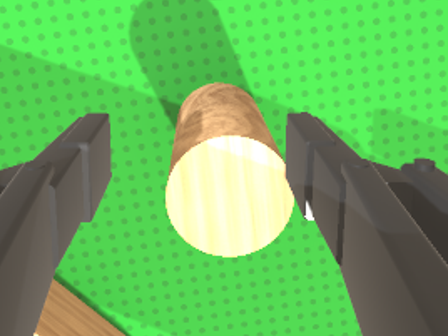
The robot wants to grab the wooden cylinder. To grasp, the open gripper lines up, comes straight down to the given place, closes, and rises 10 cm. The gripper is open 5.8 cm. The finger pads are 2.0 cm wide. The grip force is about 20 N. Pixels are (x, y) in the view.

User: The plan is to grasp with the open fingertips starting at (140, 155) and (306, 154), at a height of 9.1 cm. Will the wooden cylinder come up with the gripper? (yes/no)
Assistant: no
